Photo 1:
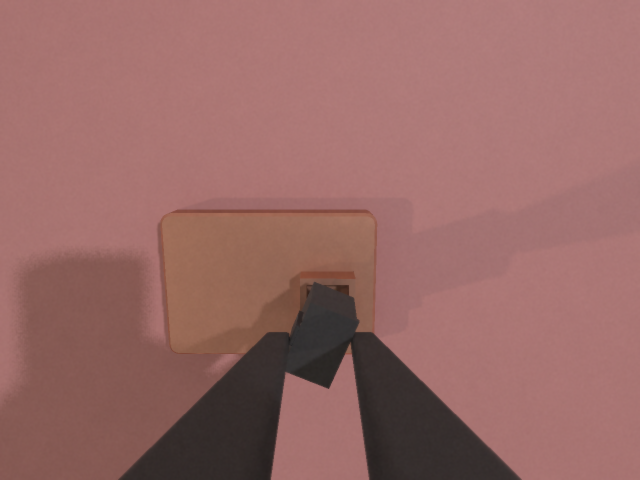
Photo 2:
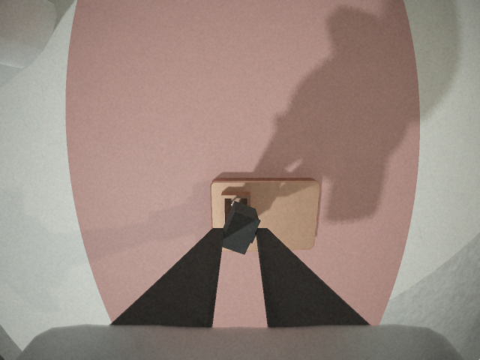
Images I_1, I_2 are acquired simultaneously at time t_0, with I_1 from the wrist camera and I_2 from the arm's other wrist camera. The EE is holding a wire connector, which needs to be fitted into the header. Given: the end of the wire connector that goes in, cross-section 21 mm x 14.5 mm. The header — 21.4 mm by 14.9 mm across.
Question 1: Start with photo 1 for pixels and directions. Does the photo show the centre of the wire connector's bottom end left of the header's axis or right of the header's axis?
Left

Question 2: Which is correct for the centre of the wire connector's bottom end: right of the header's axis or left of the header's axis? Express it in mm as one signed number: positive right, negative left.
-1.9
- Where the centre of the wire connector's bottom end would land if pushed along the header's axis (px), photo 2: (238, 215)
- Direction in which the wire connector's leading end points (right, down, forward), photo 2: [-0.03, -0.20, 0.98]
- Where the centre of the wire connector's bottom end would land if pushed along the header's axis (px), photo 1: (322, 310)
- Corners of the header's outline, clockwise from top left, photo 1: (306, 284), (349, 284), (348, 342), (306, 342)
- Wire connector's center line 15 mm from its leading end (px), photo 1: (320, 334)
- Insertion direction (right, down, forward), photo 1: [0.00, -0.20, 0.98]
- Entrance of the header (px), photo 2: (235, 213)

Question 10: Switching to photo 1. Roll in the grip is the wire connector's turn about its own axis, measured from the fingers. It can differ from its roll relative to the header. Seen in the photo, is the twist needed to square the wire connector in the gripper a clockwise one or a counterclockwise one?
It's a counterclockwise twist.

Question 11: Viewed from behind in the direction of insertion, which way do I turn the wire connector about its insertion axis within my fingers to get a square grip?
Anticlockwise
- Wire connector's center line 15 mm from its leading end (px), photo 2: (239, 228)

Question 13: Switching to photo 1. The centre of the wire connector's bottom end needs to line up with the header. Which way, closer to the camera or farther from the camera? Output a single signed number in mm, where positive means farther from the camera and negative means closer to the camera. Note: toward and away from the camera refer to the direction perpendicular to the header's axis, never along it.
1.4

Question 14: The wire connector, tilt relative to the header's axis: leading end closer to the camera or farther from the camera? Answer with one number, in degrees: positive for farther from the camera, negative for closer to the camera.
0
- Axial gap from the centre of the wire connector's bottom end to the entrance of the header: 6.0 mm

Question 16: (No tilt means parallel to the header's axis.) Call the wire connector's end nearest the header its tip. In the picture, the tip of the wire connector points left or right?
right

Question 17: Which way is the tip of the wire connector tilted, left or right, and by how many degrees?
Right, 2 degrees
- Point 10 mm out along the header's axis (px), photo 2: (235, 219)

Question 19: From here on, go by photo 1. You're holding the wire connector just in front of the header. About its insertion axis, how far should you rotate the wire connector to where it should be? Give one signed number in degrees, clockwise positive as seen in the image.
-22°

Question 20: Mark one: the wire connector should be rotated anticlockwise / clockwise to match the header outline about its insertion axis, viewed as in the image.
anticlockwise
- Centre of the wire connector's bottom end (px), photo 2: (238, 218)
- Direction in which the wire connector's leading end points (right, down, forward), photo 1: [0.03, -0.20, 0.98]
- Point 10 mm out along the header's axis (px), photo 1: (328, 325)
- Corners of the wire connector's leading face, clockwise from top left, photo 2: (234, 200), (255, 208), (242, 236), (222, 228)
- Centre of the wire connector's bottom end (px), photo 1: (322, 316)
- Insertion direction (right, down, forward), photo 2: [0.00, -0.20, 0.98]
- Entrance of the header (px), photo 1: (327, 314)

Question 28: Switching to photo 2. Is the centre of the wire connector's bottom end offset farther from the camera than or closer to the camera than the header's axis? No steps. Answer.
Farther

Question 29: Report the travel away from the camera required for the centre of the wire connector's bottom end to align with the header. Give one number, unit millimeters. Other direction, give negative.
-1.3
